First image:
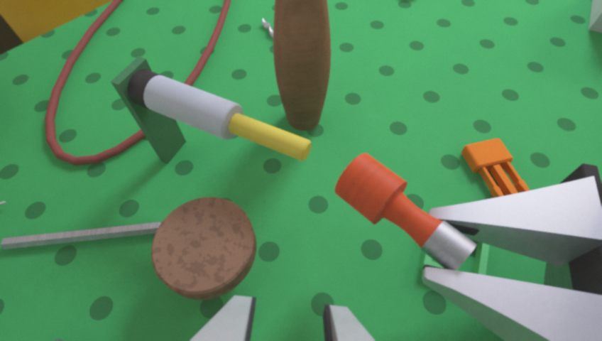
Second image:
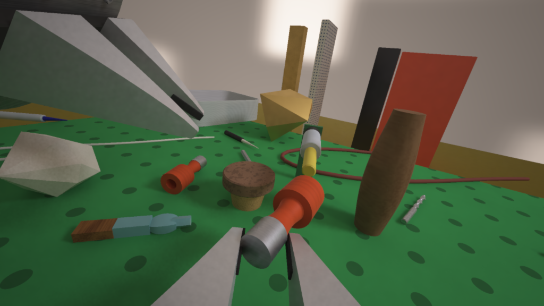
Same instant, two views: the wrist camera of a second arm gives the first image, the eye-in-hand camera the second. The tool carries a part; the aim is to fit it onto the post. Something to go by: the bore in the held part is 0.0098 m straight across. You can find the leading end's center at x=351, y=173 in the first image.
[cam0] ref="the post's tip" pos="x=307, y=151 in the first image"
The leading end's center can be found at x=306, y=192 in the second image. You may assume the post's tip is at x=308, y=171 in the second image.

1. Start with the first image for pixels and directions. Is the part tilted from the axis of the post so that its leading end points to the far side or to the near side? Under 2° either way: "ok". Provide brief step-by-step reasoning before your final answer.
If it were straight, the part would be seen about 83° from end-on
It's seen about 73° from end-on
Its back end leans 83 - 73 = 10° to the near side, so its leading end points to the far side
Final answer: far side
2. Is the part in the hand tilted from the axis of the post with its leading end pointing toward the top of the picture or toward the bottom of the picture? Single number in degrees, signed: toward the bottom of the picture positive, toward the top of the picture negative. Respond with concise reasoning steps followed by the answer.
Leading end at x=351, y=173
50 mm back along its center line: x=461, y=257
If it were straight, that would be at x=477, y=223
The difference has a component of 36.3 px toward the bottom of the picture
At about 2.79 px/mm, that's 36.3 / 2.79 = 13.0 mm
Its back end leans asin(13.0 / 50) = 15° that way, so its leading end points toward the top of the picture
Final answer: -15
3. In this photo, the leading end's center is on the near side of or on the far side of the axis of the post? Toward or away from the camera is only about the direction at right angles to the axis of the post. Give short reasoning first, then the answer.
The first image: leading end at x=351, y=173, post at x=307, y=151
The second image: leading end at x=306, y=192, post at x=308, y=171
Let g be the gap along the axis, d the offset away from the first image's camera, and s the offset downward in the first image
s ≈ 2.0 mm
In the first image it looks 19.8 mm out along the axis: 0.97 g + 0.26 d = 19.8
In the second image it looks 11.8 mm out along the axis: 0.43 g + 0.81 d + 0.4 s = 11.8
Solving: g = 19.6 mm, d = 3.2 mm
Final answer: far side
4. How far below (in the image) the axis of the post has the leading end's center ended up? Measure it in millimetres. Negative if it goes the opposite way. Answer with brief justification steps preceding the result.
Leading end at x=351, y=173, post at x=307, y=151
Gap along the axis ≈ 19.6 mm
Pushed straight on, it lands at x=307, y=156
Its miss has a component of 4.9 px toward the bottom of the picture
Scale that way ≈ 2.42 px/mm
Offset = 4.9 / 2.42 = 2.0 mm
Final answer: 2.0
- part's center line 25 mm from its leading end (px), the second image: x=286, y=215
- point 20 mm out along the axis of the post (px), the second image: x=307, y=186
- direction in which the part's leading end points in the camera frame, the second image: [0.50, -0.26, 0.83]
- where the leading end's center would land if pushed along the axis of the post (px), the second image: x=307, y=176
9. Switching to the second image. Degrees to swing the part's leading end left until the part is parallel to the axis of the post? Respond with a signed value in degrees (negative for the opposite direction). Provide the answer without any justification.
18
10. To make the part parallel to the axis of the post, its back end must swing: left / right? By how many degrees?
18° right
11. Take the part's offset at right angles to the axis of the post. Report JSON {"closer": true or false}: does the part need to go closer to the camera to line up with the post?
{"closer": true}
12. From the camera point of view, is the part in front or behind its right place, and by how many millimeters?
Behind, 3.8 mm
